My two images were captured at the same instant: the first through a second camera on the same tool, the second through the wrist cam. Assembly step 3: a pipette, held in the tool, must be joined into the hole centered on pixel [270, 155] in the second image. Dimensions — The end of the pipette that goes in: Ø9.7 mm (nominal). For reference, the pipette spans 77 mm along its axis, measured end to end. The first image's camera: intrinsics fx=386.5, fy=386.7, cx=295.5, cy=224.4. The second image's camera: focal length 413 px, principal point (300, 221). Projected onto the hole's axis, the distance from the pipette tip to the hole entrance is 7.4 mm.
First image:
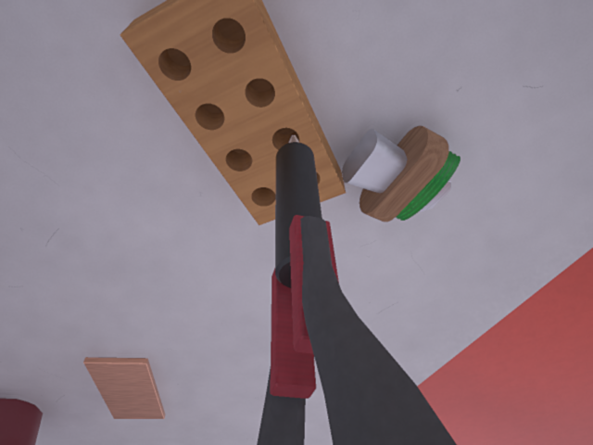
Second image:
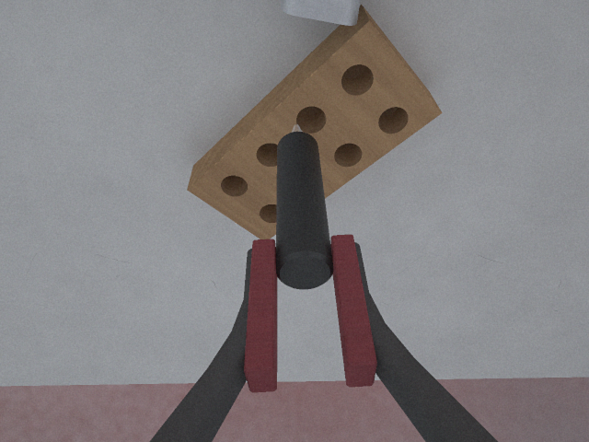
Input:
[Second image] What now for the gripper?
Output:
Move the pipette 11 mm left and 19 mm to the far side. Then guide it straight in.
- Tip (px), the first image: (293, 137)
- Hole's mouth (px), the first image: (260, 93)
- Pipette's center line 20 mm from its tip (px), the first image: (295, 163)
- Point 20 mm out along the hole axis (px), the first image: (258, 115)
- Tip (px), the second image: (296, 126)
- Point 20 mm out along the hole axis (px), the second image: (269, 182)
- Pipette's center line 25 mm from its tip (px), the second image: (298, 161)
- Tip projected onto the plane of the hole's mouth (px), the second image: (295, 117)
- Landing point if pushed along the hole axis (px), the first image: (293, 128)
